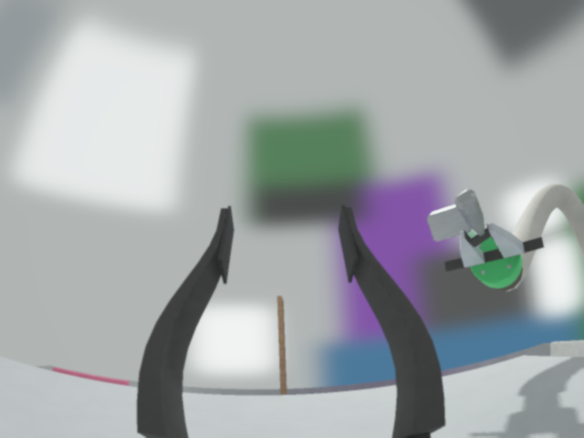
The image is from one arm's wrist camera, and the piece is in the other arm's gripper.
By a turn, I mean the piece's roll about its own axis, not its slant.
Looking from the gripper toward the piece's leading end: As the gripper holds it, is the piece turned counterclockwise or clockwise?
clockwise
